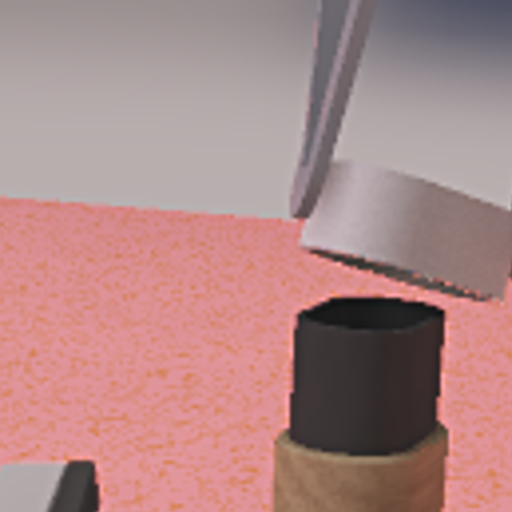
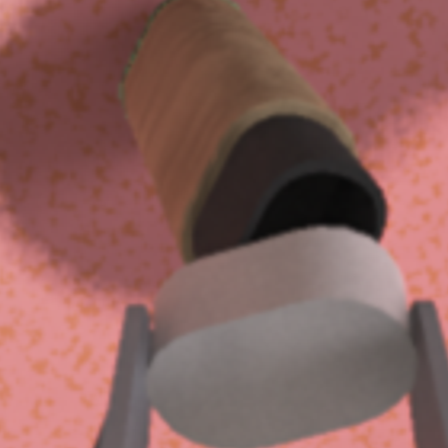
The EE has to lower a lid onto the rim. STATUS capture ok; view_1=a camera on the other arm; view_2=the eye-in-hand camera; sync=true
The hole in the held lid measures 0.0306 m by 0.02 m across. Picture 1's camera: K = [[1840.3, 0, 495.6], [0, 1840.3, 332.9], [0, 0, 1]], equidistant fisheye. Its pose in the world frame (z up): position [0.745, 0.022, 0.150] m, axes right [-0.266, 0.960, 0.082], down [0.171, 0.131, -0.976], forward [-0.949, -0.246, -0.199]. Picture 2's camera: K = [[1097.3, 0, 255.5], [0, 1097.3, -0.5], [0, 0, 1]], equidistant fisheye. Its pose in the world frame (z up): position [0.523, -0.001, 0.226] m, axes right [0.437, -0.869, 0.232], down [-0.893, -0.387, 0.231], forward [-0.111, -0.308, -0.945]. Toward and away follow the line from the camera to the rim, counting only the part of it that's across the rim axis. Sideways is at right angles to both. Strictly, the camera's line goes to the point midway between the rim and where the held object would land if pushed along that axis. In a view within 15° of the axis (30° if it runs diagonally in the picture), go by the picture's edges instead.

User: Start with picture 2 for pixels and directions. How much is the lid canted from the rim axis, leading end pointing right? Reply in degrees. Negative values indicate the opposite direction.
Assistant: 17.0

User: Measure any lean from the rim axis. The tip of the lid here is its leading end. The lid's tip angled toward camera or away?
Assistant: toward

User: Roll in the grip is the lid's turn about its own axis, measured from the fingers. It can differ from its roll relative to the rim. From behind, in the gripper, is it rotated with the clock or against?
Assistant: against

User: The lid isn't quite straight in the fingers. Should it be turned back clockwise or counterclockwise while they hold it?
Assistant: It should be turned back clockwise, 19.8 degrees.

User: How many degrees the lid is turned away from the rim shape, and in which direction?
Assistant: 41.3° clockwise

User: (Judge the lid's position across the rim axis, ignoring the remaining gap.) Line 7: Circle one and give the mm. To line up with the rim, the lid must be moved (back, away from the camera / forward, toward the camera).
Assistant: Forward, toward the camera, 1.8 mm

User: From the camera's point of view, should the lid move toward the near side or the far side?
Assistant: Toward the near side.

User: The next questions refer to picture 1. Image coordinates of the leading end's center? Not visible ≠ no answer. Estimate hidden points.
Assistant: (400, 276)

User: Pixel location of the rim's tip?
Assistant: (372, 313)

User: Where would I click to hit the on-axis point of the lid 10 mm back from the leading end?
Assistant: (417, 215)

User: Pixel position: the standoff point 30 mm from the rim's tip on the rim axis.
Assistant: (386, 121)

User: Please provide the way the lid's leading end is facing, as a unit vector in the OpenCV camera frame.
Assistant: [-0.25, 0.97, -0.06]

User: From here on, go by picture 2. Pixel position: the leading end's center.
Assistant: (278, 307)

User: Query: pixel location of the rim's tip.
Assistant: (302, 258)

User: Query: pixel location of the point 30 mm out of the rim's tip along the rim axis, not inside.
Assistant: (372, 371)

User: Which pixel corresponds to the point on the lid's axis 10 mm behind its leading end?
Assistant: (280, 358)

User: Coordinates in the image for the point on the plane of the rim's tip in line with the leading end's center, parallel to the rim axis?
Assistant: (269, 289)

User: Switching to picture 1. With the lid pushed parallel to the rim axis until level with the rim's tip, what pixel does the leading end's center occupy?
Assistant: (398, 309)
